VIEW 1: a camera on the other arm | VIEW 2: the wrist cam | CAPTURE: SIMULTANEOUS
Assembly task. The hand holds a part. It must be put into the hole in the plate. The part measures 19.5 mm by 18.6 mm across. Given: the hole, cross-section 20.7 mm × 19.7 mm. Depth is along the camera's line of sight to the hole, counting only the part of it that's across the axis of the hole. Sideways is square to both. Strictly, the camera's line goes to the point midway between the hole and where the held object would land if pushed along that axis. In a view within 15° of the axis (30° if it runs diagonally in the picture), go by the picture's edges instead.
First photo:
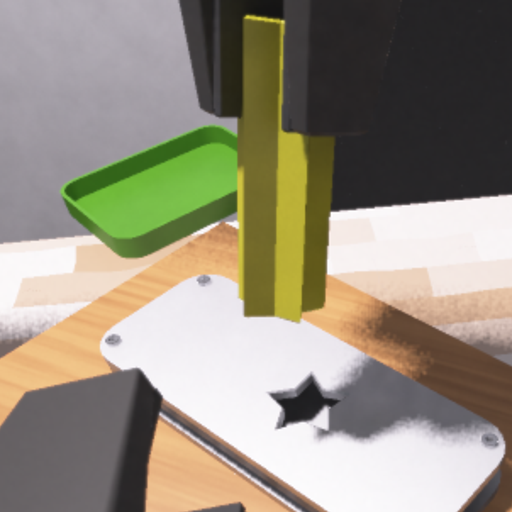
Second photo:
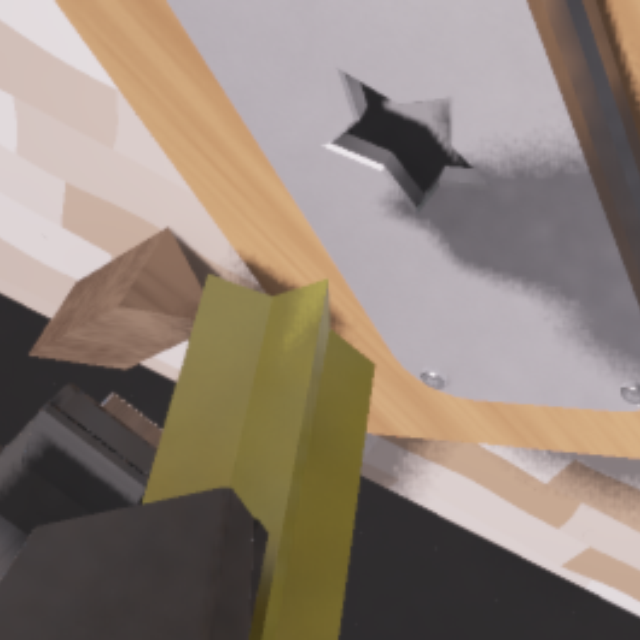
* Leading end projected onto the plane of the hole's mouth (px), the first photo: (298, 404)
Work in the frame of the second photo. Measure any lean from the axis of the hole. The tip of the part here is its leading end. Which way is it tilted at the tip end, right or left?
left
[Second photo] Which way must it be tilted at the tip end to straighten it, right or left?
right
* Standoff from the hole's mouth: 31.2 mm
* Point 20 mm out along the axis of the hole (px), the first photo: (295, 344)
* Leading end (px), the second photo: (281, 336)
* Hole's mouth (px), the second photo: (405, 146)
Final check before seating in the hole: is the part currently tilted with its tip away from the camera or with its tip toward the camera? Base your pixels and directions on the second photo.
It is tilted with its tip 20° away from the camera.
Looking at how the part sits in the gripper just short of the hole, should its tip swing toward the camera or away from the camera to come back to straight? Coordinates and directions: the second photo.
Its tip should swing 20° toward the camera.
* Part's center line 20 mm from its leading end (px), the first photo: (281, 216)
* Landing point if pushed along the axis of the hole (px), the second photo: (388, 137)
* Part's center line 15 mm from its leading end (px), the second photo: (260, 432)
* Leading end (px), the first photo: (278, 309)
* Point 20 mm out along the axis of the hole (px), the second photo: (340, 269)
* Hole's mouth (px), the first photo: (306, 402)
